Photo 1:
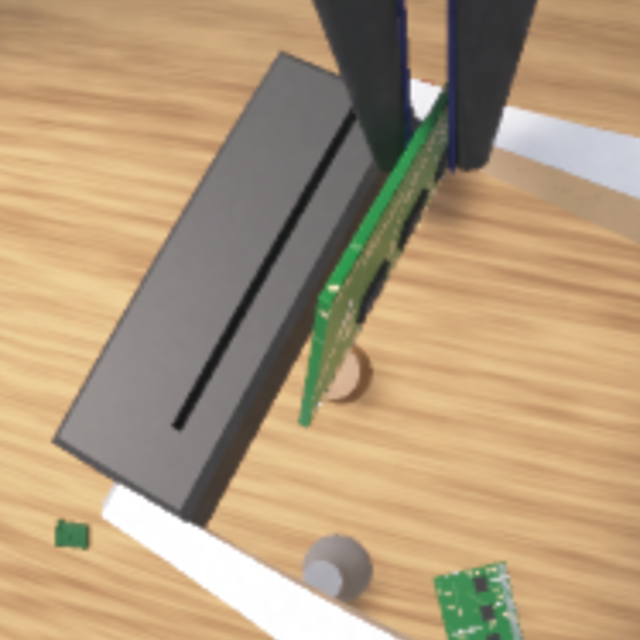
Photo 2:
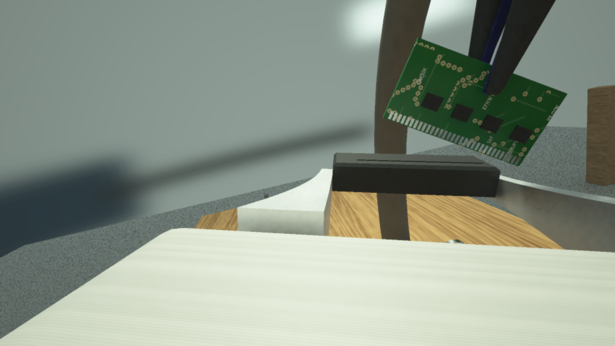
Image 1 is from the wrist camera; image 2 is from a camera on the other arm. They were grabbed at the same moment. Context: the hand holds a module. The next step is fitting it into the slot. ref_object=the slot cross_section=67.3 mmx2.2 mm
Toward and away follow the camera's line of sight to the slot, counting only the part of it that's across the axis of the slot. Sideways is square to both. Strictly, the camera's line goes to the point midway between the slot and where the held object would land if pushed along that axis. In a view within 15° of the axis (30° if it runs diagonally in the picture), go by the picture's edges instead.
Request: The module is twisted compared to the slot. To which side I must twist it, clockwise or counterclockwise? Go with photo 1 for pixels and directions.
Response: Clockwise
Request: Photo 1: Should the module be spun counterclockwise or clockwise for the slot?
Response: Clockwise
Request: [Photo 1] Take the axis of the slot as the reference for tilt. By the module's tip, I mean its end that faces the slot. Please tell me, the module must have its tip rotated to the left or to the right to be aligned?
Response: To the right.
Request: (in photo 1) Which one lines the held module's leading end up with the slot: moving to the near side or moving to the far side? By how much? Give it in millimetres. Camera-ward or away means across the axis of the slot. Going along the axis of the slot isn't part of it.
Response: 11.6 mm to the far side
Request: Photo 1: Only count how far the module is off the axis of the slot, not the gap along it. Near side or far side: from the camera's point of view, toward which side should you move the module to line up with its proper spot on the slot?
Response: Far side
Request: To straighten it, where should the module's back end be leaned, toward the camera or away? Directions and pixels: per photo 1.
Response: It should be leaned toward the camera.
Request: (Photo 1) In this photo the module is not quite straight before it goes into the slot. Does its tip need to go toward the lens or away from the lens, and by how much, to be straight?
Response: Away from the lens, 11°
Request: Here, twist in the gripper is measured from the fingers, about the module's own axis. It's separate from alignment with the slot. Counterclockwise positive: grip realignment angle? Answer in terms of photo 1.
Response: +24°
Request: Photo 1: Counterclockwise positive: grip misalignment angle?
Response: -24°
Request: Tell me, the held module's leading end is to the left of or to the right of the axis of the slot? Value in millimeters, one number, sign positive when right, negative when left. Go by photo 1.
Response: +20.2
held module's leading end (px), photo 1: [397, 252]
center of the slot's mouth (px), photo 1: [270, 259]
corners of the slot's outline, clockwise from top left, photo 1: [352, 103], [363, 108], [183, 429], [172, 423]
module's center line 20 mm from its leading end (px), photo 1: [420, 173]
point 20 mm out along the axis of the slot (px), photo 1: [248, 219]
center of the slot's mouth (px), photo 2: [418, 161]
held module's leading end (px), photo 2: [451, 142]
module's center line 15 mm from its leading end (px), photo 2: [468, 110]
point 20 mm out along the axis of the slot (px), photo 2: [422, 125]
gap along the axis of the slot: 14.9 mm
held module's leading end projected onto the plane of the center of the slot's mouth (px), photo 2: [446, 173]
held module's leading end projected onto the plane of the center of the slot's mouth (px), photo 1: [401, 280]
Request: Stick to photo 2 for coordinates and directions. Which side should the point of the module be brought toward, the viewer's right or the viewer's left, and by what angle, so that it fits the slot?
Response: The viewer's right, 19°
